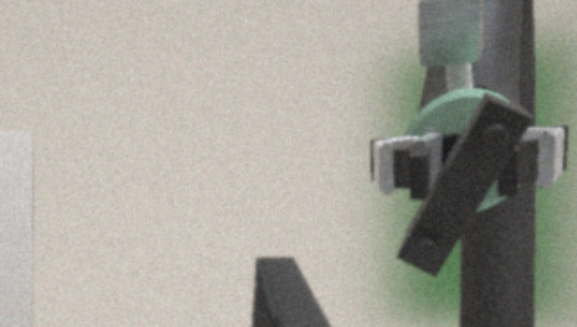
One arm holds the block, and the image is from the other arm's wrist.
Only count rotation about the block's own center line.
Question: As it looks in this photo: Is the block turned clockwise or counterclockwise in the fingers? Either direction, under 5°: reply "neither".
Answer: clockwise
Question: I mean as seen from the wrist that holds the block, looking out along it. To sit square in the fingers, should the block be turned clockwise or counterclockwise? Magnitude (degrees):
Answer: 29° clockwise
